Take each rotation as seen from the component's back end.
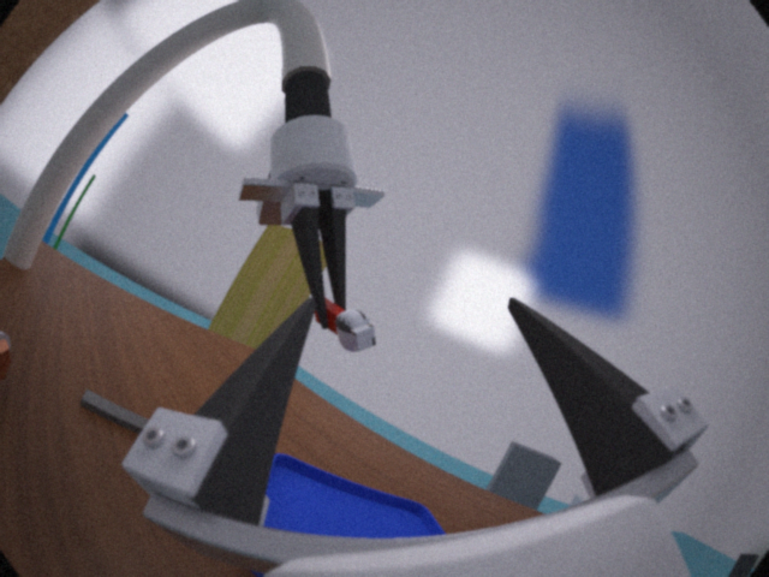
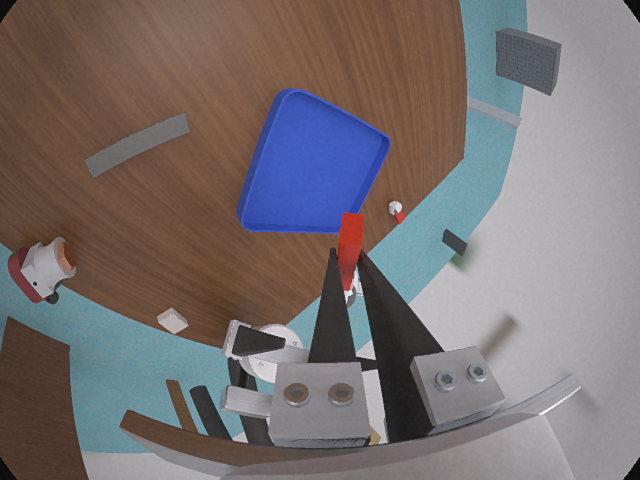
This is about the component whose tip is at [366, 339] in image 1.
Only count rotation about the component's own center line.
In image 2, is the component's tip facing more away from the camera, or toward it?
away
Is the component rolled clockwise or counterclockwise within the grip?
clockwise
